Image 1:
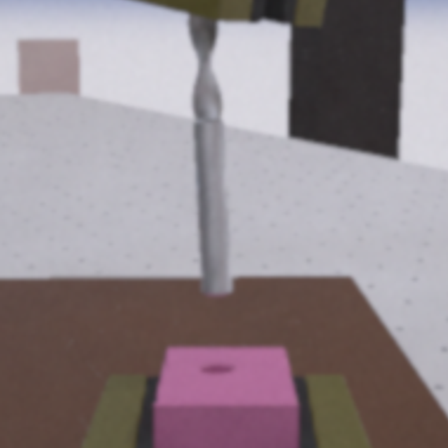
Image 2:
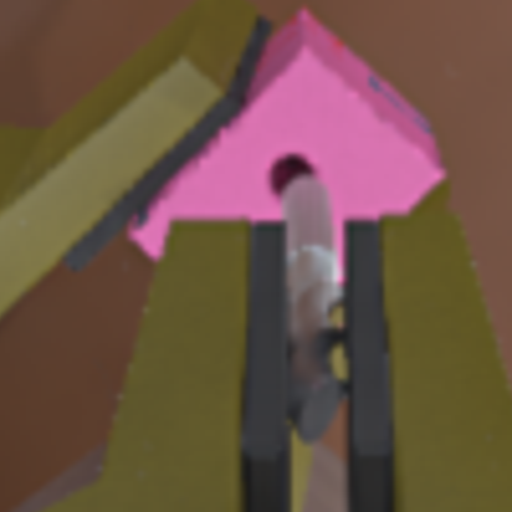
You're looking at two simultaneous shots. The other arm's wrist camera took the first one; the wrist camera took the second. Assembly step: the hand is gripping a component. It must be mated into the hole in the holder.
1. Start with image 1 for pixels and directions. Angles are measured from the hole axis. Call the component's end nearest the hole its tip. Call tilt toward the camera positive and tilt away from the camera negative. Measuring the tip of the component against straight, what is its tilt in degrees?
+2.6°
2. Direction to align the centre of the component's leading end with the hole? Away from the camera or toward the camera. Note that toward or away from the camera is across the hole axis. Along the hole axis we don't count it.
Toward
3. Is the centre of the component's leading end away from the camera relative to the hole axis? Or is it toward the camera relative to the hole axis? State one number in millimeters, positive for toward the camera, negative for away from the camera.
-1.6
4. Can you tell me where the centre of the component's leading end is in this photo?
[217, 293]
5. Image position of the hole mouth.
[216, 367]
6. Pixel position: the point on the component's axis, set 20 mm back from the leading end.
[209, 151]
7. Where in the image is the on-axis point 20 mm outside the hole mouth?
[216, 225]
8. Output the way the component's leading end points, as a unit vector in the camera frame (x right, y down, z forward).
[0.05, 1.00, 0.06]
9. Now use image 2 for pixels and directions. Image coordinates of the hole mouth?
[292, 178]
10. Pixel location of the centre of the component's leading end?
[306, 199]
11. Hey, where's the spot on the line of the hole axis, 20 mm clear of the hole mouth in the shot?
[295, 248]
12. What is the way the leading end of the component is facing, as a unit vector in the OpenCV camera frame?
[-0.06, -0.04, 1.00]
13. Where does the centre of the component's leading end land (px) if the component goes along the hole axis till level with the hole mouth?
[304, 167]
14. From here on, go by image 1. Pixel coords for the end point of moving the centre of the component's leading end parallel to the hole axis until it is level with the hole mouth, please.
[217, 363]
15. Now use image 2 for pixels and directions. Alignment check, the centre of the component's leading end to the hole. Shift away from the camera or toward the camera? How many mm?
1.0 mm away
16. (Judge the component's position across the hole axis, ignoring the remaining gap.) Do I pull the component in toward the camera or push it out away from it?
Push it out away from the camera, 1.0 mm.
